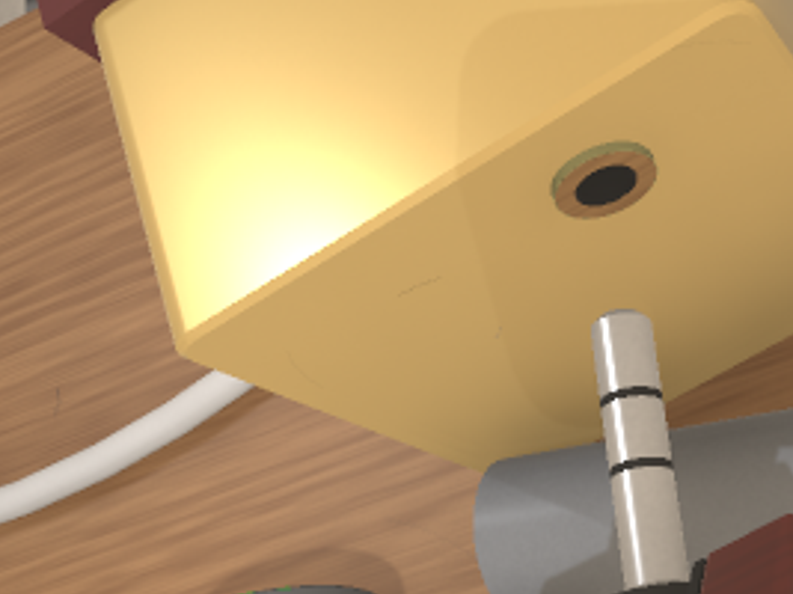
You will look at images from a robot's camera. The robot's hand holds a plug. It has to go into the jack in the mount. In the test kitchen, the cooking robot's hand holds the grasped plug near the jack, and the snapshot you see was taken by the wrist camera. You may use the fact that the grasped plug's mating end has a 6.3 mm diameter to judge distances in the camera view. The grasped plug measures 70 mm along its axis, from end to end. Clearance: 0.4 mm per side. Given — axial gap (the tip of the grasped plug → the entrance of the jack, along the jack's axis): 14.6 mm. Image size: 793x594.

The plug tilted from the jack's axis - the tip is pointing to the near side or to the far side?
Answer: Near side
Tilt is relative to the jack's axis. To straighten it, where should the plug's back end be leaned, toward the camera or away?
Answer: It should be leaned toward the camera.
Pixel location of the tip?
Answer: (619, 317)
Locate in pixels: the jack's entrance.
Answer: (606, 185)
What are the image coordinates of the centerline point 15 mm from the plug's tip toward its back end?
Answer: (638, 453)
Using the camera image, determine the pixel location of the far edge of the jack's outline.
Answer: (612, 202)
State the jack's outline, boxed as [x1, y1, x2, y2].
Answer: [575, 164, 637, 206]
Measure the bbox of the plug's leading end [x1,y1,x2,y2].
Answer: [598, 308, 640, 326]
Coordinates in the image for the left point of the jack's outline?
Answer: (575, 197)
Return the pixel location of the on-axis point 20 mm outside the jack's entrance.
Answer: (669, 342)
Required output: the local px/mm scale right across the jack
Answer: 9.4
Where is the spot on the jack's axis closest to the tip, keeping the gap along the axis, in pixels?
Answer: (652, 299)
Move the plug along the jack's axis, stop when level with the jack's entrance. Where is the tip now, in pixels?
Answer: (575, 204)
